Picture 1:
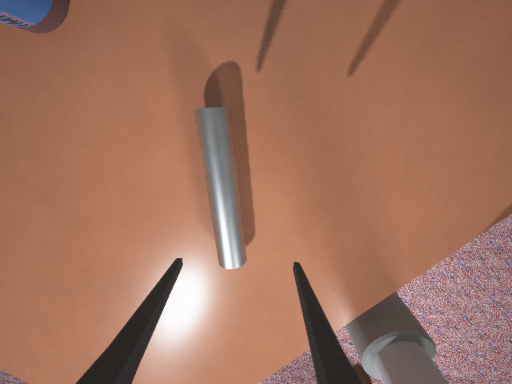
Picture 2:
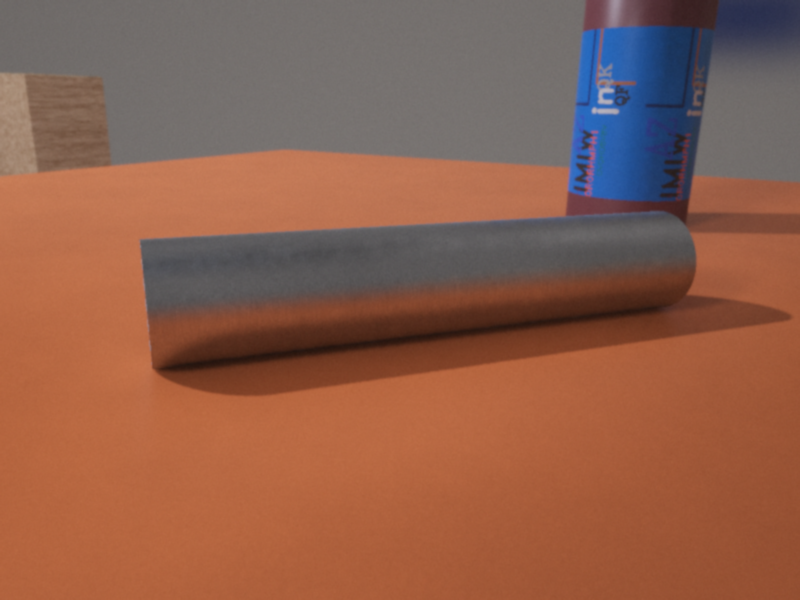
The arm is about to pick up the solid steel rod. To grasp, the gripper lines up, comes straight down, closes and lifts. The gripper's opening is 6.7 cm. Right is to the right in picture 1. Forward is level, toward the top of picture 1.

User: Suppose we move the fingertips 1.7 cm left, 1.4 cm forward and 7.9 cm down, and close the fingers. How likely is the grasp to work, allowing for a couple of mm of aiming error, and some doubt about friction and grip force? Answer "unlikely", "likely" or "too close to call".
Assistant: too close to call

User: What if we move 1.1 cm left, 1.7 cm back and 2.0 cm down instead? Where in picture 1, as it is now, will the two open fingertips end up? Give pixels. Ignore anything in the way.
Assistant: (178, 264) and (272, 267)

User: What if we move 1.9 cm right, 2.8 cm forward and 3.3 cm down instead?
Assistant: (220, 197) and (315, 201)

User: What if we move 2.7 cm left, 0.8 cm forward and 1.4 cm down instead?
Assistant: (146, 237) and (249, 241)
